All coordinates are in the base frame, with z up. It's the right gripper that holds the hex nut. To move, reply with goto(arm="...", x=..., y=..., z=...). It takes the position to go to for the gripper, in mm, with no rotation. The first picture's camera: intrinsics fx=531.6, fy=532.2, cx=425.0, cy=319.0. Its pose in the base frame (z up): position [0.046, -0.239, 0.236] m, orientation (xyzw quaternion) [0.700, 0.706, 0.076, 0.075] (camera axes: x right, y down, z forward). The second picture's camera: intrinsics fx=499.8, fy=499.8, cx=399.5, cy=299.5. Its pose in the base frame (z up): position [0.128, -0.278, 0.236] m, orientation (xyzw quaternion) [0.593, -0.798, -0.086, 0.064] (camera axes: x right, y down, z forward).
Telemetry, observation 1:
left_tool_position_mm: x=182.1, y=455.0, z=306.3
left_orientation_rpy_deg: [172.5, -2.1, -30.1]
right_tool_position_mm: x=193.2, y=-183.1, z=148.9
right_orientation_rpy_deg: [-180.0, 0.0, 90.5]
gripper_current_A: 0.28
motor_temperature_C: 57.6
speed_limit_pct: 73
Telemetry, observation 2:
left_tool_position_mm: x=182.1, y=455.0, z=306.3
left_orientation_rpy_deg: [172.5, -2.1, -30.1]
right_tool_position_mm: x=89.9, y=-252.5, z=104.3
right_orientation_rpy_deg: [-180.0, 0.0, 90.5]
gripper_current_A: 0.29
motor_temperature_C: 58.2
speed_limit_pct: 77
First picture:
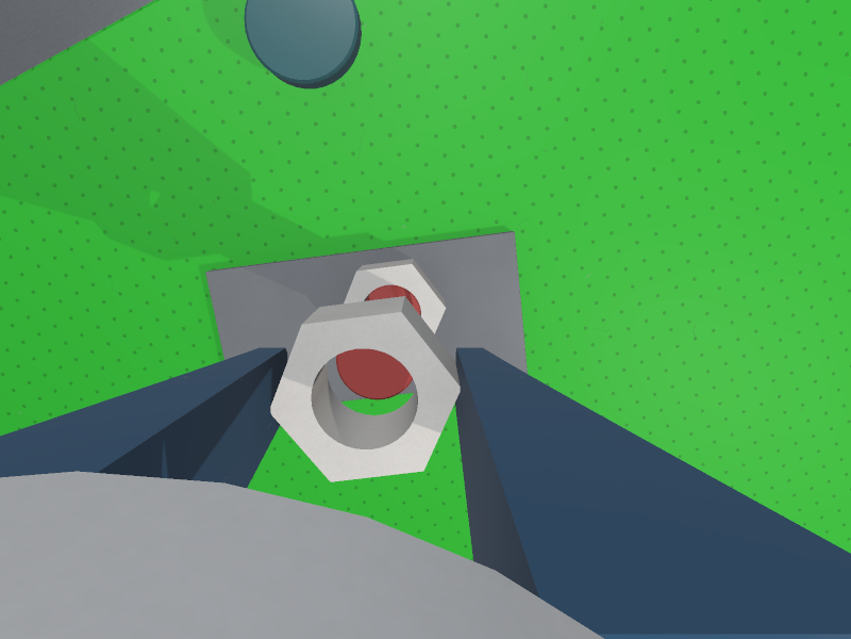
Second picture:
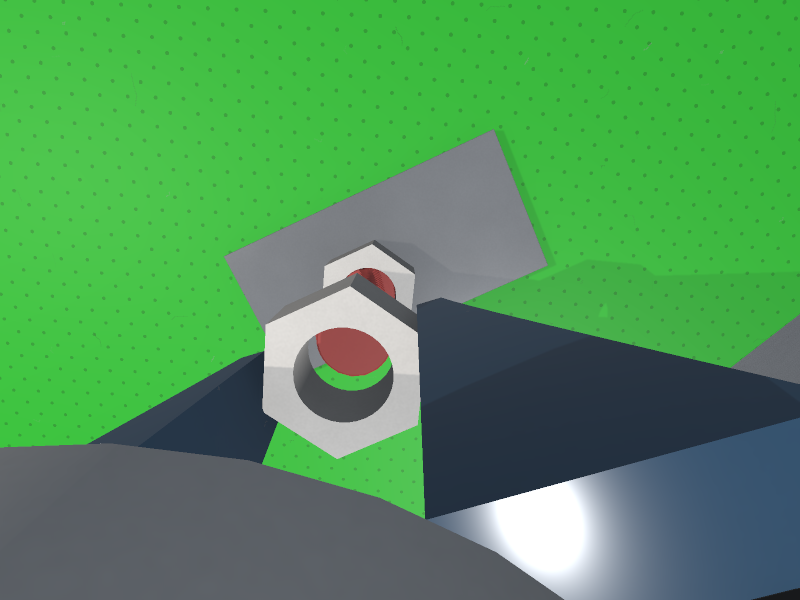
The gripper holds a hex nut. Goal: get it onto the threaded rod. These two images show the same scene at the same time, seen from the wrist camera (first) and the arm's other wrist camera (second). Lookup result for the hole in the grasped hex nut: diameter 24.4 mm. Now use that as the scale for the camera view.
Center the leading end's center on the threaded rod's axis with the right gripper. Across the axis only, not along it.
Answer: goto(arm="right", x=89.9, y=-252.5, z=104.3)

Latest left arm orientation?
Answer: [172.5, -2.1, -30.1]
